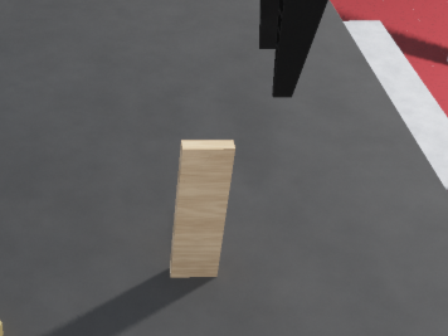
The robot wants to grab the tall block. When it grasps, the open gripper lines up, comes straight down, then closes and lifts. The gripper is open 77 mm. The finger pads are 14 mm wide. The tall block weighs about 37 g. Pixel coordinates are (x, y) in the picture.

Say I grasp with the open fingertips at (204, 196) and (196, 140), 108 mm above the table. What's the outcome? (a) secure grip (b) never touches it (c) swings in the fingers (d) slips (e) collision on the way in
a
